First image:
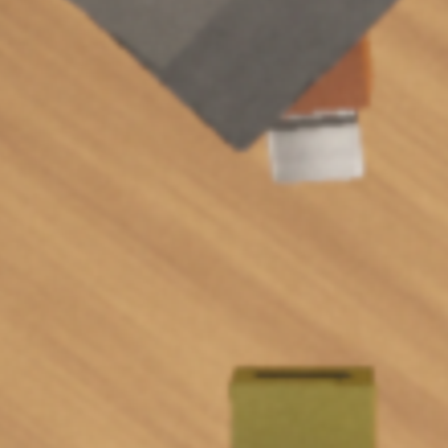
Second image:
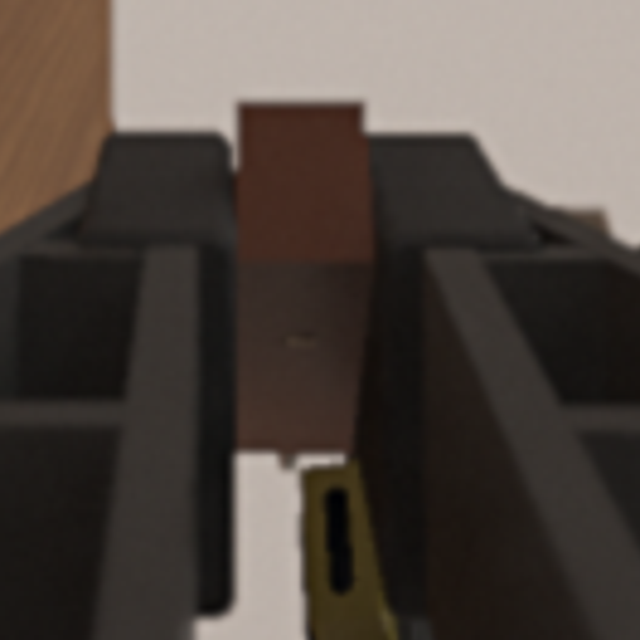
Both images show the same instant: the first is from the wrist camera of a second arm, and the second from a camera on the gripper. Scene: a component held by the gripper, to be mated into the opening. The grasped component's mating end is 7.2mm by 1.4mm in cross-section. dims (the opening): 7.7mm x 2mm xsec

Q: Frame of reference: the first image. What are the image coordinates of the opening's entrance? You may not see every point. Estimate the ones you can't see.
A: (303, 375)
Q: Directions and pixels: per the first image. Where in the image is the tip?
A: (318, 177)
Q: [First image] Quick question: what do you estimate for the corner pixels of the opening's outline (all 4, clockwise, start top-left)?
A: (255, 371), (352, 372), (351, 379), (252, 378)
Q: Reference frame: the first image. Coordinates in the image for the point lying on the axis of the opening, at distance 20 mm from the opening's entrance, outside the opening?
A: (299, 116)
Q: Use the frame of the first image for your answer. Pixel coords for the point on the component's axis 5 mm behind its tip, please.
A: (310, 115)
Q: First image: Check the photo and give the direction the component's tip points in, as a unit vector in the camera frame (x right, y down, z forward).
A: [0.13, 0.95, 0.29]
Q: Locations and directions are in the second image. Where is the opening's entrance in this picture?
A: (338, 539)
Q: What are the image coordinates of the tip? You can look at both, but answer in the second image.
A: (286, 419)
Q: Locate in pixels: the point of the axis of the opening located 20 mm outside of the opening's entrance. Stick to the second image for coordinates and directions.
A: (285, 402)
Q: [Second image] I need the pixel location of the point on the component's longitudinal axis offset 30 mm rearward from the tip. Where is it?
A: (301, 208)
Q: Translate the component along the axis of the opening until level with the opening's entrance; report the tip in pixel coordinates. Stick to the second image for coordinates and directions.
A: (326, 521)
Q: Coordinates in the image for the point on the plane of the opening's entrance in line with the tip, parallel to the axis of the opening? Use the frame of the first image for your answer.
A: (320, 372)
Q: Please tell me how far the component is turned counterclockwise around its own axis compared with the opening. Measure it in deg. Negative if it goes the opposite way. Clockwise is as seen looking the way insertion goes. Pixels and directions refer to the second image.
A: -2.0
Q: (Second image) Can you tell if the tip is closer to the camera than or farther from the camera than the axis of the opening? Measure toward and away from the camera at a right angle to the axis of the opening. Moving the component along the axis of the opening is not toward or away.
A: farther
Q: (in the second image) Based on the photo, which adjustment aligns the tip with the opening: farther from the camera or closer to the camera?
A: closer
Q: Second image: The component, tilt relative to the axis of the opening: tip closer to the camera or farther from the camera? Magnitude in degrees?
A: farther, 9.1°
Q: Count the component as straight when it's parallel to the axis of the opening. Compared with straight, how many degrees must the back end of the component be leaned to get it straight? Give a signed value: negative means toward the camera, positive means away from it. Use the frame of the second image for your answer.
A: +9.1°
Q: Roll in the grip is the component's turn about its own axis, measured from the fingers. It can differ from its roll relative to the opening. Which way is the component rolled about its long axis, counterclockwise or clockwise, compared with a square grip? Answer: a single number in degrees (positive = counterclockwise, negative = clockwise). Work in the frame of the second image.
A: 0.0
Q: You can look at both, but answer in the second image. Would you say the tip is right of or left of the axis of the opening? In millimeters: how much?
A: 0 mm
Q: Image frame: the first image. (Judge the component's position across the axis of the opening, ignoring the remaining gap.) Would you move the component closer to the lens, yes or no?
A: Yes
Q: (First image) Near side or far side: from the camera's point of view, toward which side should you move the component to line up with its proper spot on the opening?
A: Near side
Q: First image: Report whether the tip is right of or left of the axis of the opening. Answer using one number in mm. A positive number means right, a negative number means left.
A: 1
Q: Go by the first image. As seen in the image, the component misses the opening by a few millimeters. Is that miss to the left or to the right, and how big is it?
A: To the right, 1 mm
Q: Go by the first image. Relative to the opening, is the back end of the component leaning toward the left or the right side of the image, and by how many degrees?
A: Toward the left side, 6.2 degrees
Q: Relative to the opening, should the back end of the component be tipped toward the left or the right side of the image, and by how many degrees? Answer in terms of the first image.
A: Toward the right side, 6.2 degrees
